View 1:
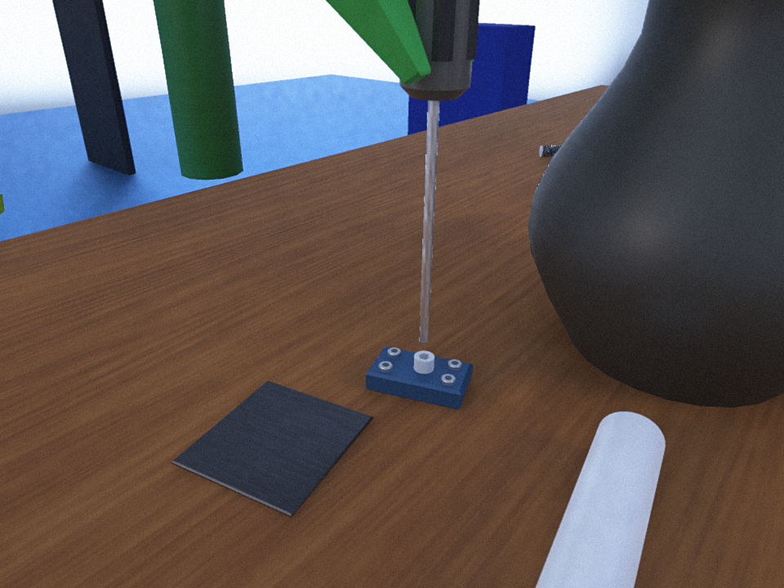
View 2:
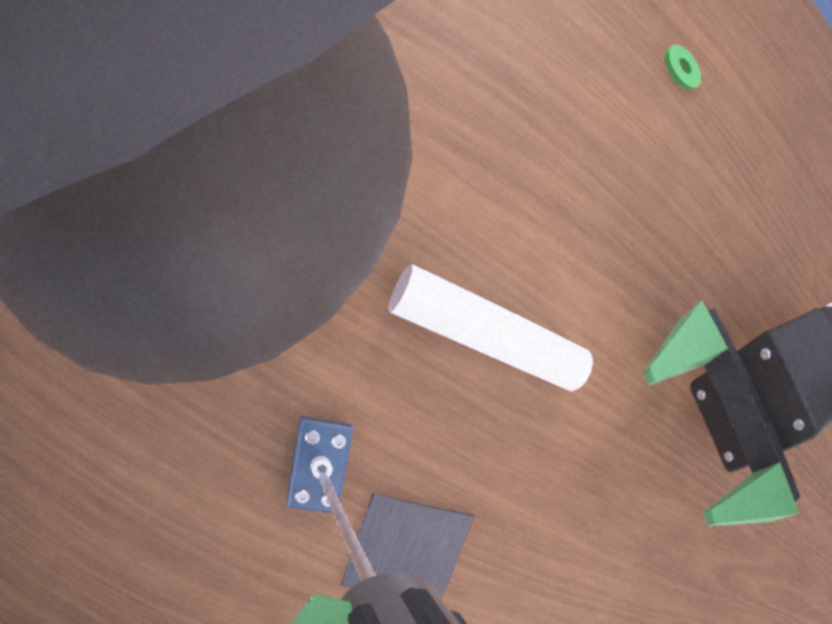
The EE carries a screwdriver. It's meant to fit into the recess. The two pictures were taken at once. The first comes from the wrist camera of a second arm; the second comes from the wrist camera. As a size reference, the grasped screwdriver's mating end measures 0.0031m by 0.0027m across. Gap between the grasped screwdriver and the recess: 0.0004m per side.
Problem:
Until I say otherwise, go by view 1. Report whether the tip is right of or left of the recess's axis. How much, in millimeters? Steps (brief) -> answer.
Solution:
Tip at [423, 341], recess at [424, 356]
Gap along the axis ≈ 5.8 mm
Pushed straight in, it lands at [422, 355]
Its miss has a component of 1.5 px left
Scale that way ≈ 2.94 px/mm
Offset = 1.5 / 2.94 = 0.5 mm
Answer: Left, 0.5 mm
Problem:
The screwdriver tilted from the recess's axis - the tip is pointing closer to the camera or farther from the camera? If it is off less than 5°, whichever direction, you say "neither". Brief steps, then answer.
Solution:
If it were straight, the screwdriver would be seen about 58° from end-on
It's seen about 57° from end-on
Its rear end leans 58 - 57 = 1° closer to the camera, so its tip points farther from the camera
Answer: neither
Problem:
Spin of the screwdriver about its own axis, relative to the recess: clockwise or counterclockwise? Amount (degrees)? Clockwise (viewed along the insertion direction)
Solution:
Can't tell exactly from this view: somewhere between 35° clockwise and 1° clockwise. A closer look or another angle would help.
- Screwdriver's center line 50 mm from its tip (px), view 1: [429, 198]
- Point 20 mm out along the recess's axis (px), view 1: [426, 304]
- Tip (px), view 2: [323, 476]
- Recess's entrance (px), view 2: [322, 469]
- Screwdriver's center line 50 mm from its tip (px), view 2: [351, 542]
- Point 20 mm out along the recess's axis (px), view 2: [329, 489]
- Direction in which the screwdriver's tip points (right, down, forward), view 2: [-0.32, 0.01, 0.95]
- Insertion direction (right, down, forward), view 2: [-0.30, 0.01, 0.95]
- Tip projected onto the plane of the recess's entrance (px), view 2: [321, 471]
